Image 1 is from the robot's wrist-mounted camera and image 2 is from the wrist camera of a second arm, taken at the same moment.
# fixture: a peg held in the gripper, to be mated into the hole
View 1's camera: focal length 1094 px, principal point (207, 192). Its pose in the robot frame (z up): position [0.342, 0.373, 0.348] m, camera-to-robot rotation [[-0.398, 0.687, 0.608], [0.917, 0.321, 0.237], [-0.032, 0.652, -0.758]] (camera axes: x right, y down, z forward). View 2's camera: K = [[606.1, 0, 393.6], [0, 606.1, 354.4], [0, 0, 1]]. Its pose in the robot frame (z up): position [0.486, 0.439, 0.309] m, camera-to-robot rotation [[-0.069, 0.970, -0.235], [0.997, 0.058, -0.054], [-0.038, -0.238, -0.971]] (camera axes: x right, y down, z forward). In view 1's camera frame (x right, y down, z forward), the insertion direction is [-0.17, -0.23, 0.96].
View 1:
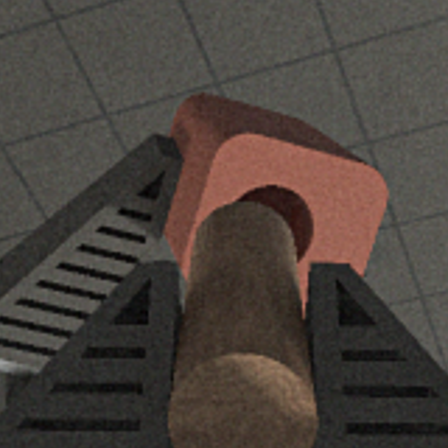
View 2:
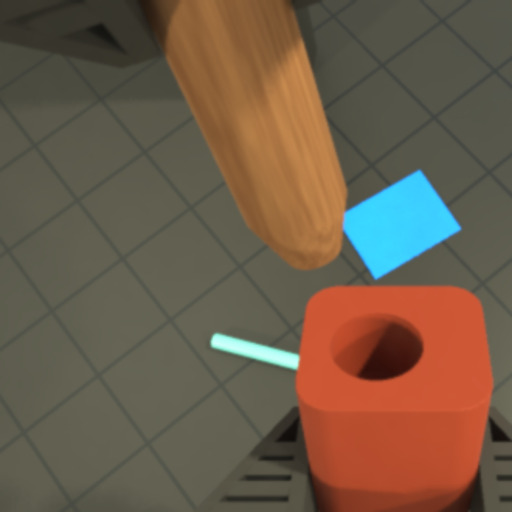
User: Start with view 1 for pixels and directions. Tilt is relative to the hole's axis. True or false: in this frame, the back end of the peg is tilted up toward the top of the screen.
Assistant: False
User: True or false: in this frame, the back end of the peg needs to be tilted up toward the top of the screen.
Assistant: True
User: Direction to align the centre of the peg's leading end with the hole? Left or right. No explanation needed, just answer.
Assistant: Right
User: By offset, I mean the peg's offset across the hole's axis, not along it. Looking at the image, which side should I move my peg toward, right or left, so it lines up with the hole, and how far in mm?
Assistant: Right, 8.4 mm
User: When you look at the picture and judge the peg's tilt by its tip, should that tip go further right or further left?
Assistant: The tip should go further left.
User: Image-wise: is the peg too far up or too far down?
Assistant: Too far up
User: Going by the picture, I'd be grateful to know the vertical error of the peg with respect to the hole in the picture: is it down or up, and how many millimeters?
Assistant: Up, 5.5 mm
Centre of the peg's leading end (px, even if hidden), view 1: (243, 231)
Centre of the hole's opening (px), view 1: (268, 230)
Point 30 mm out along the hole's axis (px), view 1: (312, 284)
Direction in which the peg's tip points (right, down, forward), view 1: [0.03, -0.28, 0.96]
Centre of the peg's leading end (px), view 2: (313, 248)
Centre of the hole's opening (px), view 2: (376, 345)
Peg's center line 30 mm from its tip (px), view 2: (240, 61)
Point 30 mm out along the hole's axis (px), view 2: (372, 196)
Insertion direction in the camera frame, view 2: [0.00, 0.68, 0.73]
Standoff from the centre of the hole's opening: 18.8 mm
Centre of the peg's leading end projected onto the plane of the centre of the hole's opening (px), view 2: (323, 333)
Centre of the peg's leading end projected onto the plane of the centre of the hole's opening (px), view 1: (222, 202)
